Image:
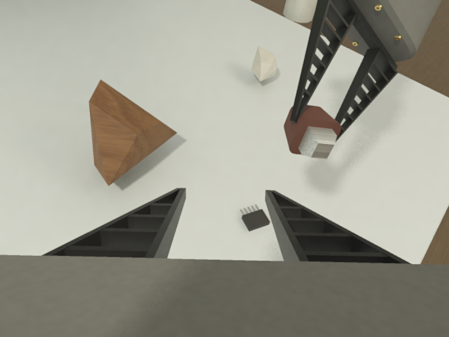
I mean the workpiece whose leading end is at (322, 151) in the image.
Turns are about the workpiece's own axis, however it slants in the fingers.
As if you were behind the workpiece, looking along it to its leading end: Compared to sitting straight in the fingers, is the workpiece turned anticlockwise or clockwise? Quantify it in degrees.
32 deg clockwise
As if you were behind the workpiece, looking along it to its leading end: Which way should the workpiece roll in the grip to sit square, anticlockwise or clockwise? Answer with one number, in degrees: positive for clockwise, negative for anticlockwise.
-32
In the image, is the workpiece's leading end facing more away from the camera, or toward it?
Toward
